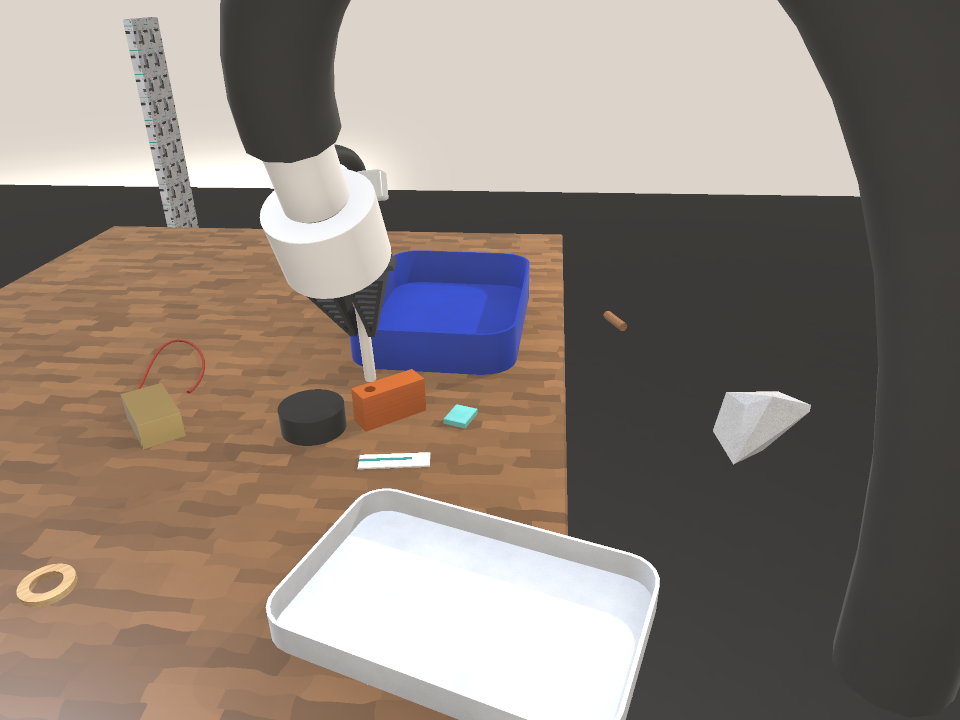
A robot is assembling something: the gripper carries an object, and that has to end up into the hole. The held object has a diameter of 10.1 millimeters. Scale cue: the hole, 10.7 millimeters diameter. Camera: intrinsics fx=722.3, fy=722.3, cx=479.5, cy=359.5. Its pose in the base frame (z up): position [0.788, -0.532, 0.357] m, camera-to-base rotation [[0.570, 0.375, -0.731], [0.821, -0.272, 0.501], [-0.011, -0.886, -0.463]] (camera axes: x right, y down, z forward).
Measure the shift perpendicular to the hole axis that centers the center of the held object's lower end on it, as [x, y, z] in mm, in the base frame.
[-4.0, 0.2, 0.0]

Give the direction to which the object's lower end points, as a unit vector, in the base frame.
[0.02, 0.03, -1.00]

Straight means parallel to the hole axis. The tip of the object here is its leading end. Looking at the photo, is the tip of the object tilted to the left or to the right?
To the right.

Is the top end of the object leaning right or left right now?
Left

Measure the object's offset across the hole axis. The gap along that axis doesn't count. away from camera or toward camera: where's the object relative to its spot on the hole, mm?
toward camera, 3.8 mm

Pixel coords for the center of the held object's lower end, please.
(370, 379)

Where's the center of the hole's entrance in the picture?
(369, 389)

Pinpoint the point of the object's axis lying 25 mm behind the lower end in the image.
(367, 354)

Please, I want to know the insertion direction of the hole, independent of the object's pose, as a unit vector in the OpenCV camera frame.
[0.01, 0.89, 0.46]

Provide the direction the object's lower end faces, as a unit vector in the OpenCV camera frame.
[0.05, 0.89, 0.46]

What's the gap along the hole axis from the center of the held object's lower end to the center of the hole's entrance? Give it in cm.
1.17 cm

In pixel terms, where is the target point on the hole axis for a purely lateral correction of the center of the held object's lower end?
(368, 377)

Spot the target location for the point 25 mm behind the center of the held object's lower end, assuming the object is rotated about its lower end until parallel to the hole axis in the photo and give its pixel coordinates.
(368, 354)
